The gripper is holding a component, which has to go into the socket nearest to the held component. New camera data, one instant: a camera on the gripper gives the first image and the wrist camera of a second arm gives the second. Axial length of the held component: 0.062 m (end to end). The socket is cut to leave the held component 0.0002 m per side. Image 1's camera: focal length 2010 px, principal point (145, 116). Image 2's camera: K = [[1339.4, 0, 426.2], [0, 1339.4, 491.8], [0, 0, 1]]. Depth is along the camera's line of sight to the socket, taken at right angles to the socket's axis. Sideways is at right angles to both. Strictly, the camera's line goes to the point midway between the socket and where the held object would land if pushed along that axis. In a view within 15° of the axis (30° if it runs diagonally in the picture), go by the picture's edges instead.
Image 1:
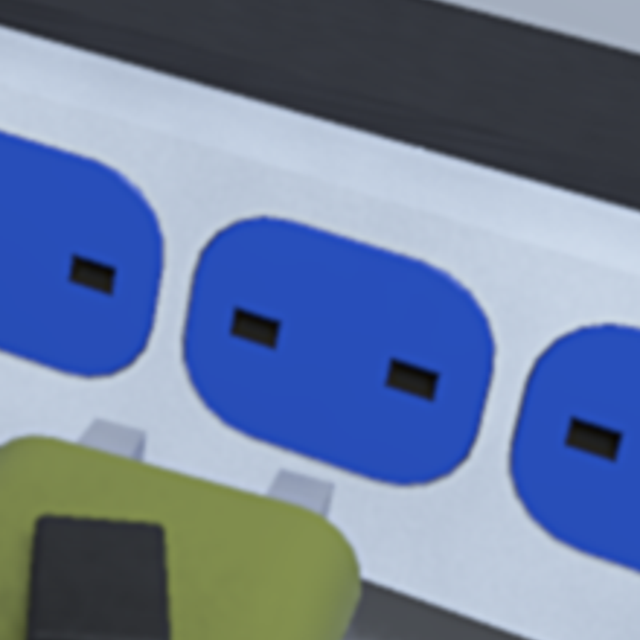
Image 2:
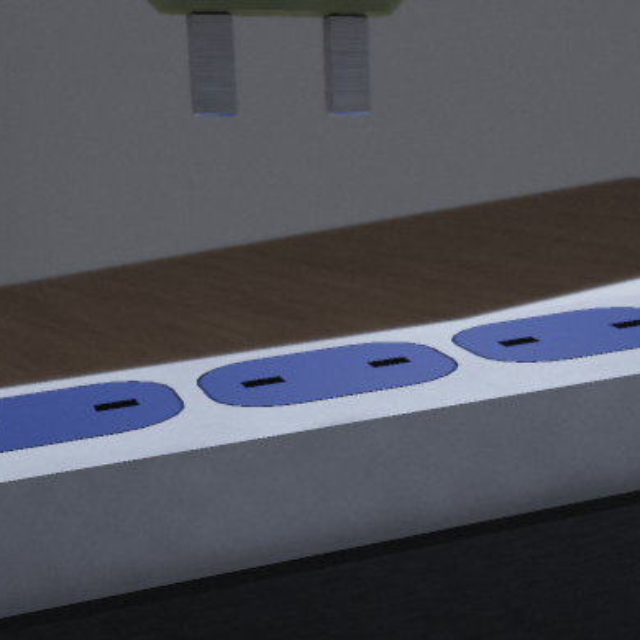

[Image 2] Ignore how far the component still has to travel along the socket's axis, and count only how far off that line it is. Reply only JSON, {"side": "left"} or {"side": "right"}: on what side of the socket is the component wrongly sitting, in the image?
{"side": "left"}
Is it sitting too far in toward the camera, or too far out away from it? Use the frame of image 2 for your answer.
Too far out away from it
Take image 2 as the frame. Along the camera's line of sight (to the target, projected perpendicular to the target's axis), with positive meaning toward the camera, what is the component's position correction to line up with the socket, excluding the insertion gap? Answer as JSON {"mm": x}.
{"mm": 3.8}
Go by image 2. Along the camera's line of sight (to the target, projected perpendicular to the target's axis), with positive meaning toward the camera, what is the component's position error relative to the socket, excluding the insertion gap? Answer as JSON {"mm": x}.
{"mm": -3.8}
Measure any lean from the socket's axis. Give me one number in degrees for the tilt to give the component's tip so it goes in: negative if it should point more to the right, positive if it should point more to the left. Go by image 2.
-4°
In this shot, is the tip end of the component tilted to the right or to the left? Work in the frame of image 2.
It's tilted to the left.
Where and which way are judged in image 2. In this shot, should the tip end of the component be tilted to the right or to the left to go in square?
It should be tilted to the right.
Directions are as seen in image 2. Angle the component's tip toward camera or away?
away
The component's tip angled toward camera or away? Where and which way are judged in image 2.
toward
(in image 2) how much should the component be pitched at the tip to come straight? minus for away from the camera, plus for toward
-4°
